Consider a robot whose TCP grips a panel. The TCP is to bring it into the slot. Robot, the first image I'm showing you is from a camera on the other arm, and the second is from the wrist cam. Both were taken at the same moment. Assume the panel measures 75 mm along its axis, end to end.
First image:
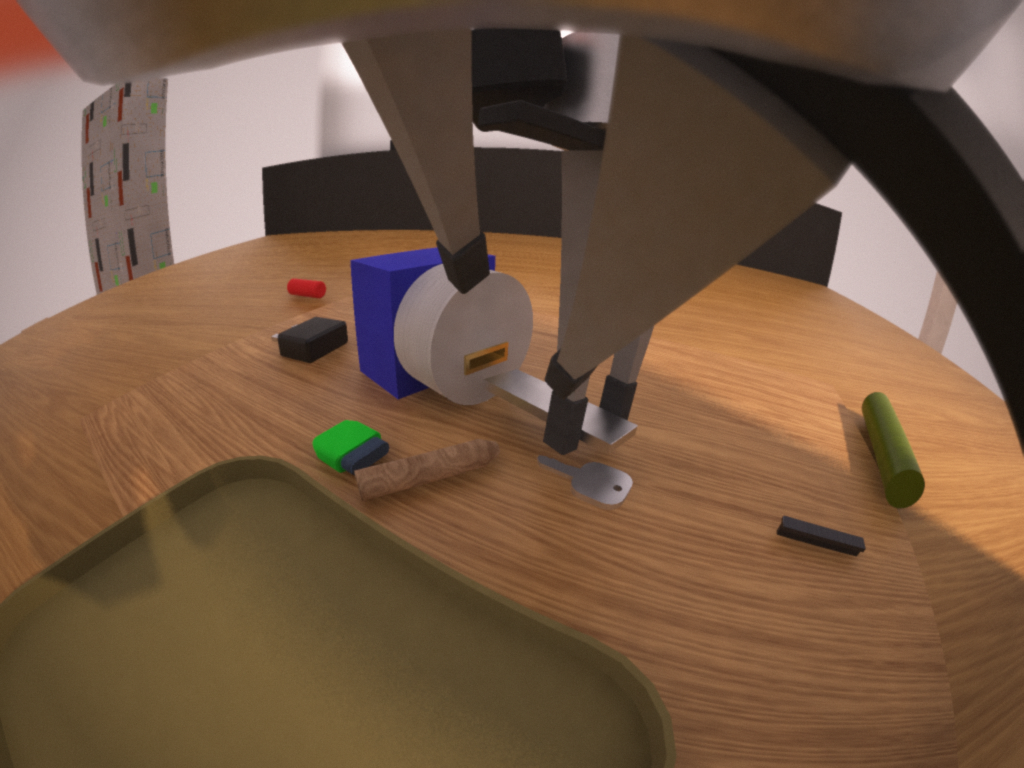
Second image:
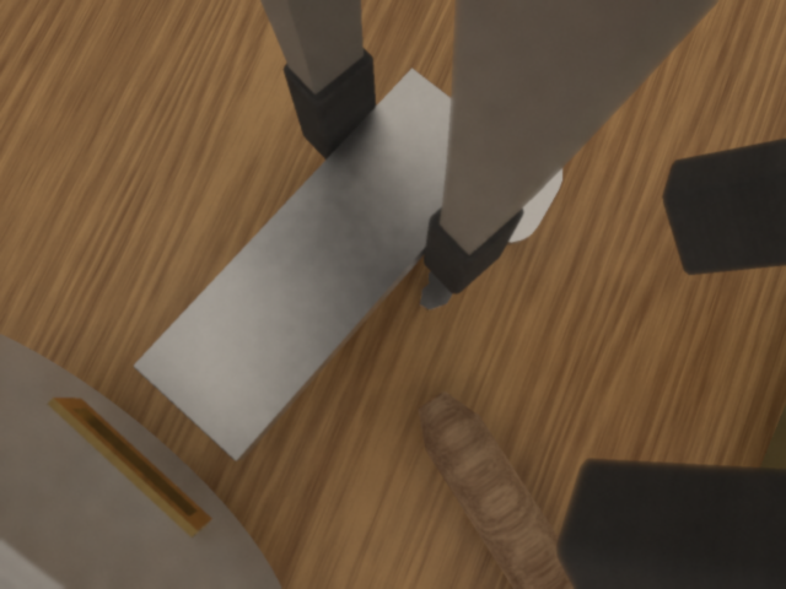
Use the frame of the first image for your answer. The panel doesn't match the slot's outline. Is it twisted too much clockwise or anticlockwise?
clockwise
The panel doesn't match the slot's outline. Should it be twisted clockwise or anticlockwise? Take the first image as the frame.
anticlockwise
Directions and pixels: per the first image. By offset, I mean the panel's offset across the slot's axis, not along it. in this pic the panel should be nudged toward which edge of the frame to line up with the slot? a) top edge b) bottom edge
a
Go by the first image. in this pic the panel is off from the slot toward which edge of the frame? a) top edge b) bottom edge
b
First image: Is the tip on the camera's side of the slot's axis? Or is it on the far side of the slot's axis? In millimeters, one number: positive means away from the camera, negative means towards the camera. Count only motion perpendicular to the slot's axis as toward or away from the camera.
+4.9
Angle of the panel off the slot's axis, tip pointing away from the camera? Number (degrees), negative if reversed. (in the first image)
0
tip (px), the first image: [500, 378]
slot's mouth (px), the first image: [487, 358]
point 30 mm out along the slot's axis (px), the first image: [530, 378]
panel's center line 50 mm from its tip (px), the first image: [577, 416]
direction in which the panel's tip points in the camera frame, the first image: [-0.72, -0.36, 0.59]
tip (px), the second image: [187, 413]
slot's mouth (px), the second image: [136, 460]
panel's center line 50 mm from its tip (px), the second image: [375, 207]
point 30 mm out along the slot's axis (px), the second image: [263, 322]
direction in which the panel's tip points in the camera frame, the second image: [-0.65, 0.74, -0.15]
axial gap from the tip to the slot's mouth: 9.3 mm
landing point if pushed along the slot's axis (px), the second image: [149, 455]
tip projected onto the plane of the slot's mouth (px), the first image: [487, 372]
